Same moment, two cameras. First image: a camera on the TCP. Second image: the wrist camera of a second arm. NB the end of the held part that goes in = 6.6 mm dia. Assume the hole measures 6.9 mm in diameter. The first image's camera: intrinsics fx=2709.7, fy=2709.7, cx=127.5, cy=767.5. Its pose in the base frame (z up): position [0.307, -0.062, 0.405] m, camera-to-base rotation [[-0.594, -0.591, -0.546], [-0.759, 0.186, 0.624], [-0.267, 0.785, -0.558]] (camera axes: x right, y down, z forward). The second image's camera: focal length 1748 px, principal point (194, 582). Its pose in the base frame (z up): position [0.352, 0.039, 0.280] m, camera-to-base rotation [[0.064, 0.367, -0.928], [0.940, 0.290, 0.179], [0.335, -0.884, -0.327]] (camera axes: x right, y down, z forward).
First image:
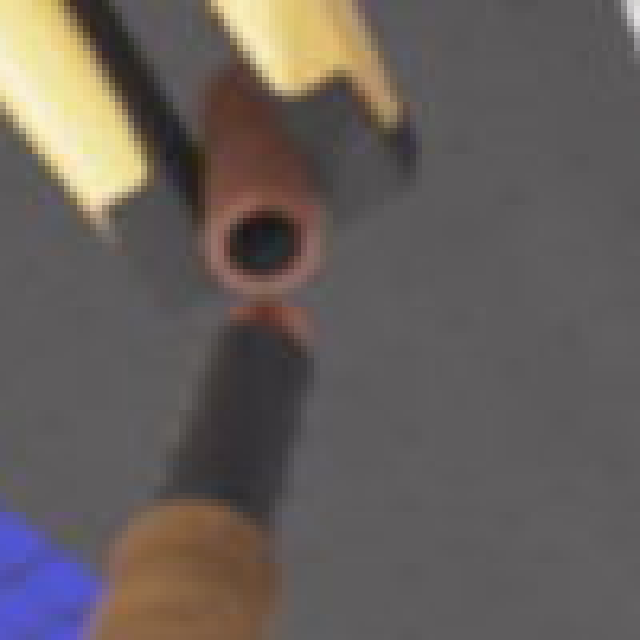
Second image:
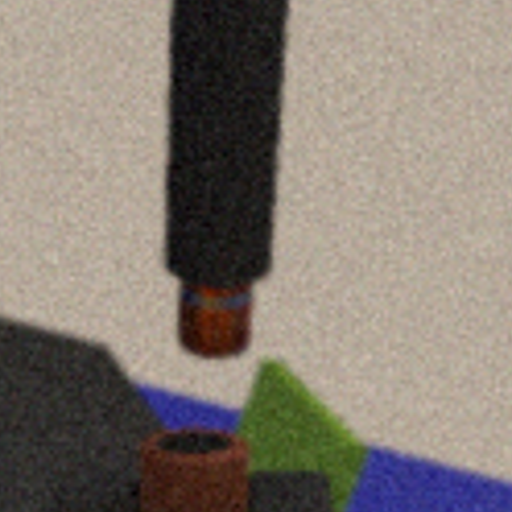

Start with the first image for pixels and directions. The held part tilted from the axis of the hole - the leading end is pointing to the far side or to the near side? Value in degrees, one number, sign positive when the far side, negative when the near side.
11

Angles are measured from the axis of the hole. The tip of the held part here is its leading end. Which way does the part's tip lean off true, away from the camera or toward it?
Away

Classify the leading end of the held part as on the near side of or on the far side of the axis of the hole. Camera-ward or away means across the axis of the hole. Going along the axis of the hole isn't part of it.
far side

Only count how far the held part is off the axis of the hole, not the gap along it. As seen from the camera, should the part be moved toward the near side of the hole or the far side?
near

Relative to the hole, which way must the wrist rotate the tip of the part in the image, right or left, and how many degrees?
Left, 8 degrees

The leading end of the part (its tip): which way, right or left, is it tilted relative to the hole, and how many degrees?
Right, 8°

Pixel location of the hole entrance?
(263, 245)

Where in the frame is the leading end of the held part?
(267, 334)

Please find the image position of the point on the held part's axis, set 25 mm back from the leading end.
(229, 465)

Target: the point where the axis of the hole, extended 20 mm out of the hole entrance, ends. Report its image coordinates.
(273, 380)

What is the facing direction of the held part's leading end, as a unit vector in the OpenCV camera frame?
[0.16, -0.52, 0.84]

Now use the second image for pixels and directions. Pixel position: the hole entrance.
(194, 442)

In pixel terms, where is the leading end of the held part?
(214, 342)

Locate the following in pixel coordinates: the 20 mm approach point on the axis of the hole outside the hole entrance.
(194, 216)

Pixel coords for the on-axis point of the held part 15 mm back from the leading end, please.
(221, 183)

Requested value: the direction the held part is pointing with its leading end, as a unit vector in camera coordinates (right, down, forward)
[-0.04, 0.81, 0.58]

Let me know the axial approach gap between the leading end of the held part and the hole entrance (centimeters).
0.84

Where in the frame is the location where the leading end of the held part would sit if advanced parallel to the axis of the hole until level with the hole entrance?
(213, 432)

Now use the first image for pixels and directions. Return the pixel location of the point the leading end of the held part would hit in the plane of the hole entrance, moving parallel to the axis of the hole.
(263, 279)
